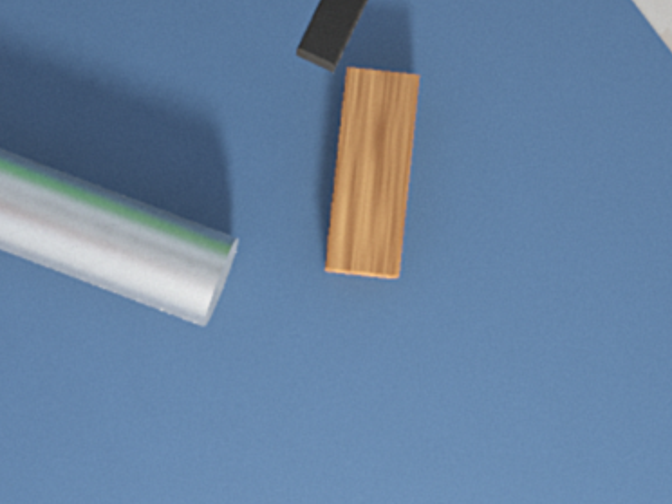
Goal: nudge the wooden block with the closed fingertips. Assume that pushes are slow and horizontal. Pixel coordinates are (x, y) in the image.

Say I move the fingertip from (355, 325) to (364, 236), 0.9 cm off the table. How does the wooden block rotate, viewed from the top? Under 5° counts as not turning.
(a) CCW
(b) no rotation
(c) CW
b
